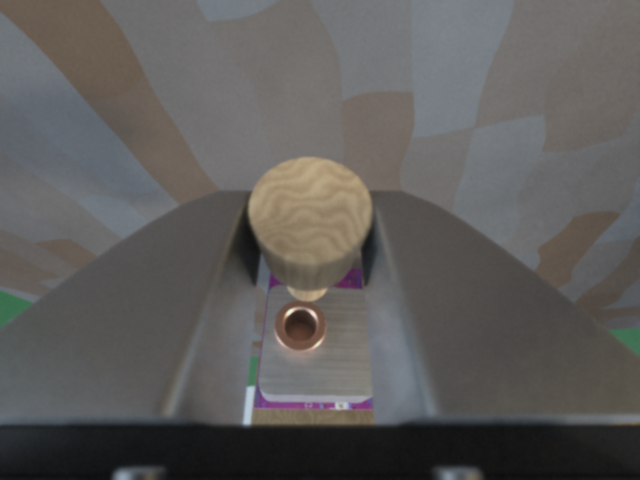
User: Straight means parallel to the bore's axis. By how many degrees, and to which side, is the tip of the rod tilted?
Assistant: 2° to the right
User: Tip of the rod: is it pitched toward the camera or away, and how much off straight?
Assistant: Away, 12°
